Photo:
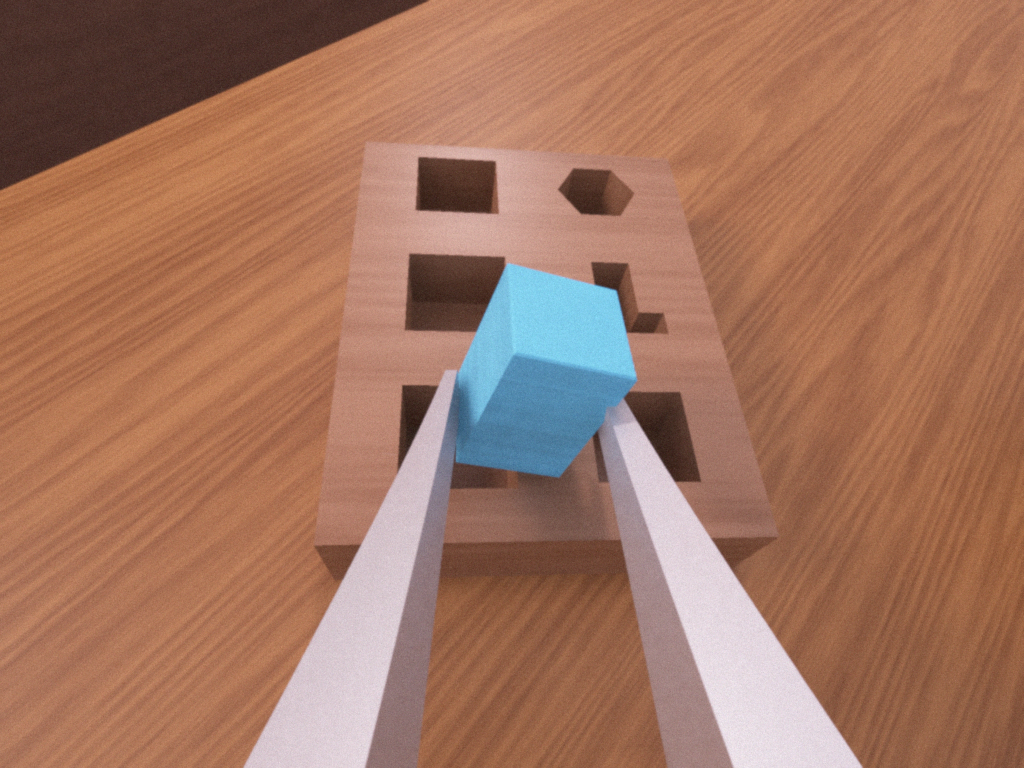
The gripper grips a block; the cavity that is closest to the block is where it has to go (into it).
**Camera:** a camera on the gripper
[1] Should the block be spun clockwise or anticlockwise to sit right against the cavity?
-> anticlockwise

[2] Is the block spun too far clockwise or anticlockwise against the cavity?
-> clockwise

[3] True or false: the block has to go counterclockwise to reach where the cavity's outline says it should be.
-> True.

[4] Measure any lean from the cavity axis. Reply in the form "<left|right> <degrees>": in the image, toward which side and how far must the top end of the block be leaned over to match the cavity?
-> left 13.5

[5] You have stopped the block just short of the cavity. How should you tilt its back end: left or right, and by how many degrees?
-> Left, 13.5°

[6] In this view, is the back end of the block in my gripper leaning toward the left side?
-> No

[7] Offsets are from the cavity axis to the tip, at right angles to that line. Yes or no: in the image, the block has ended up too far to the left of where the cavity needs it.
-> No

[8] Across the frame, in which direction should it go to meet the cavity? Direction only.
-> left

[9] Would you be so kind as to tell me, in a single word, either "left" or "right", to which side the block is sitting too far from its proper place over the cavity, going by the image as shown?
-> right

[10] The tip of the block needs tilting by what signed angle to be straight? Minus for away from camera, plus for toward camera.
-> -8.6°

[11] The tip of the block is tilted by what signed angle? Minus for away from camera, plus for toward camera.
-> +8.6°

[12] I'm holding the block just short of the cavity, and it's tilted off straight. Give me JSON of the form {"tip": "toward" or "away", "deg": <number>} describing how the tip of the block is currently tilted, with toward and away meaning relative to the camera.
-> {"tip": "toward", "deg": 8.6}

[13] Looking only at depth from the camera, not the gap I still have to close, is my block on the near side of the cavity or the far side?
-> It's on the far side.

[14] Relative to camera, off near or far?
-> Far

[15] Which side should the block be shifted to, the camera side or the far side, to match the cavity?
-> The camera side, 2 mm.
